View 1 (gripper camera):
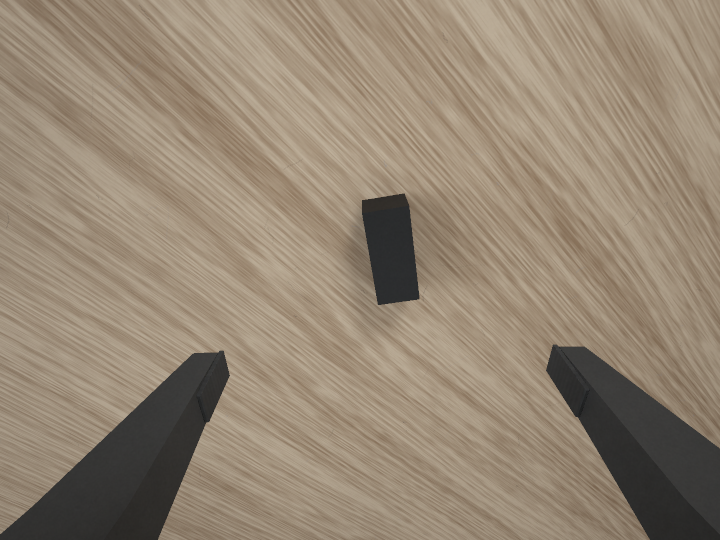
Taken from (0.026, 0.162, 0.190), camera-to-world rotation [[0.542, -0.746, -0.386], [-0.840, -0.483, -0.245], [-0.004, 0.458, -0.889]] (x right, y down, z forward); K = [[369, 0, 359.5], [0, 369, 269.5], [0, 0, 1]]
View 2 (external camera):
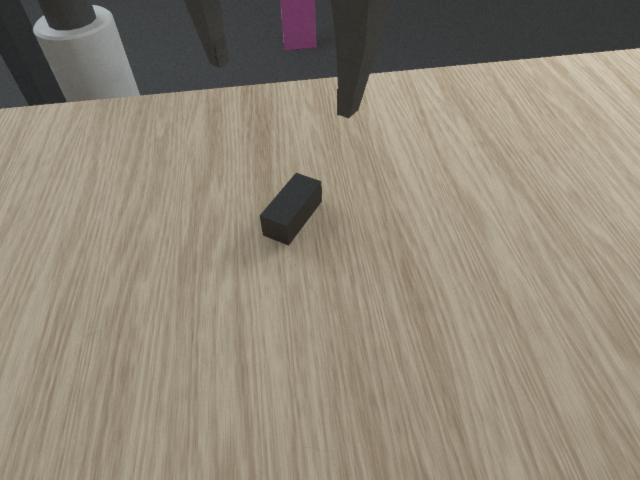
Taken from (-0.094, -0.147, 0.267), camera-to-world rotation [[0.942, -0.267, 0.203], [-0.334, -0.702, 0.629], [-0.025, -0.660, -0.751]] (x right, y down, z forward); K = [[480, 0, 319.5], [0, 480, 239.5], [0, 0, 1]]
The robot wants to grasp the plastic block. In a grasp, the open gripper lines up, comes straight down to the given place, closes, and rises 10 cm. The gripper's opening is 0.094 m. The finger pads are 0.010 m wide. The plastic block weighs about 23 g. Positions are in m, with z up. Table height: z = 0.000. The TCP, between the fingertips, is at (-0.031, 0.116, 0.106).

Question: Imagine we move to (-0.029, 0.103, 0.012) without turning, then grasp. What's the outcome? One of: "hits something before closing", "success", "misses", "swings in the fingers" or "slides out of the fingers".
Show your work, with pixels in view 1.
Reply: Open fingertips: (309, 248) and (488, 244)
Their height above the table: 0.012 m
Way in: clear.
The fingers overlap it by 0.009 m from their tips.
Width at the pads: 0.023 m
Once gripped, the pads press on it about 5° from head-on.
Weight: about 23 g
Center of mass: (391, 250), 0.003 m horizontally from the middle of where it's gripped
The pads can hold that.
Answer: success

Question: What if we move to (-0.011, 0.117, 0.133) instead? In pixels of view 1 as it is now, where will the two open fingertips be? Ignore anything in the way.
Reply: (218, 388) and (679, 381)

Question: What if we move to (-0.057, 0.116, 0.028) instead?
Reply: (256, 291) and (441, 287)

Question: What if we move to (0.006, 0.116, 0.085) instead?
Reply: (297, 238) and (608, 231)

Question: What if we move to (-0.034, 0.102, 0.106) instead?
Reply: (266, 387) and (575, 382)
